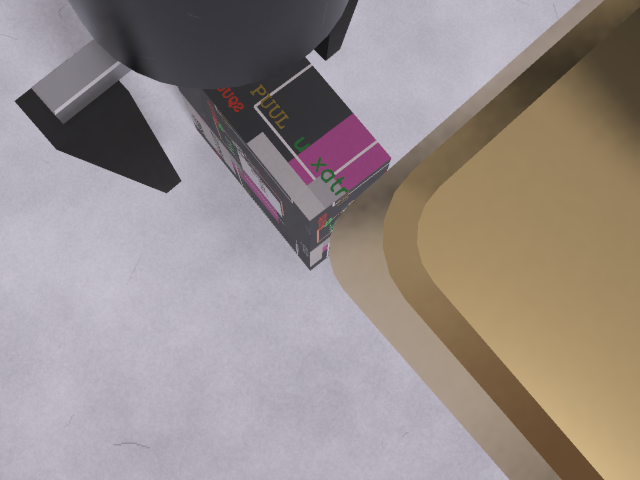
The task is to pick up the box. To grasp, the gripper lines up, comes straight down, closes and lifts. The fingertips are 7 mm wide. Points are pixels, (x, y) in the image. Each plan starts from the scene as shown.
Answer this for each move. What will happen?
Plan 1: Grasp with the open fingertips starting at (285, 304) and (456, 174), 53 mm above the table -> The fingers miss it, and close on air.
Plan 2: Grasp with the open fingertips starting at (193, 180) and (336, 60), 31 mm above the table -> It's held firmly, and lifts cleanly.
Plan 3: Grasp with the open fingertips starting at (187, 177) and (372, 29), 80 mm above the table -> The fingers miss it, and close on air.
